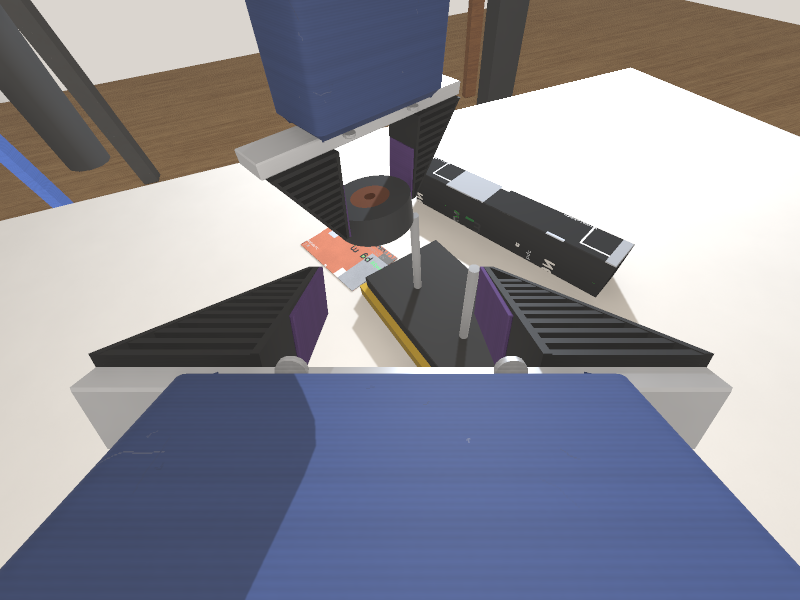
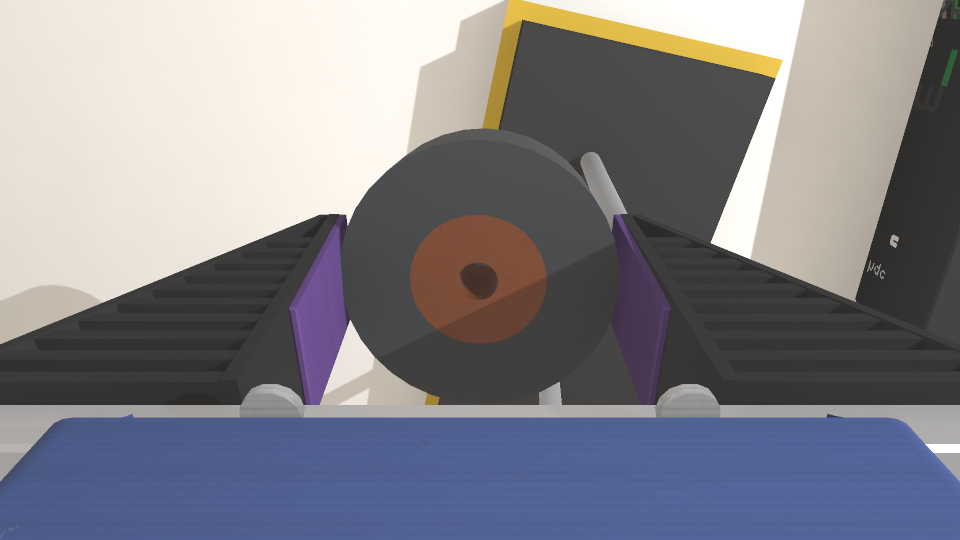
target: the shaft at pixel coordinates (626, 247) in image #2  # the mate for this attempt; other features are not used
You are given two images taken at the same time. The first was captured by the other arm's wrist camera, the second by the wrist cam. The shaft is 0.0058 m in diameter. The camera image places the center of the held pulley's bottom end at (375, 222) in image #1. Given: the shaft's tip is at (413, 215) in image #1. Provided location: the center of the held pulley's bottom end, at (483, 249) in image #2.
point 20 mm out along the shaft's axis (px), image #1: (412, 186)
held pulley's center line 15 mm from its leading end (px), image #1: (370, 198)
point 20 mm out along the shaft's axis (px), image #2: (646, 294)
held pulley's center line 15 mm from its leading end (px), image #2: (478, 278)
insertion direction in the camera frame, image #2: [0.07, -0.41, 0.91]
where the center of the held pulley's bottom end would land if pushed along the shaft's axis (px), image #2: (486, 230)
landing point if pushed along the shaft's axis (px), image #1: (378, 236)
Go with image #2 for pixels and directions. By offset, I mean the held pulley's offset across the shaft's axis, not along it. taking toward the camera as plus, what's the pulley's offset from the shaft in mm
+7.7 mm
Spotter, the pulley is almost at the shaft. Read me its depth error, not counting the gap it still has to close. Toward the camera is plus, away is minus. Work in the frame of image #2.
+7.7 mm
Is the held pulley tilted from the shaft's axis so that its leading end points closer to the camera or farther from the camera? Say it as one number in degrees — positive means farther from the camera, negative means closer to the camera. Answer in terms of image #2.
5
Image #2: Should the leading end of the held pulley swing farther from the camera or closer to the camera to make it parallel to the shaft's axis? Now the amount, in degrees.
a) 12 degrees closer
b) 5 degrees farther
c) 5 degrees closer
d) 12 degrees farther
c
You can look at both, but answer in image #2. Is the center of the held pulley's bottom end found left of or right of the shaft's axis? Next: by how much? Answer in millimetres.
left, 25.7 mm
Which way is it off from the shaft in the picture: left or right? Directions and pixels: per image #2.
Left
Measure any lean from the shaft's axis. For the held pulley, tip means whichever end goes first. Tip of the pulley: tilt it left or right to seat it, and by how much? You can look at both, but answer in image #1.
Left by 3°
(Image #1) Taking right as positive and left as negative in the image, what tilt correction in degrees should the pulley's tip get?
-3°
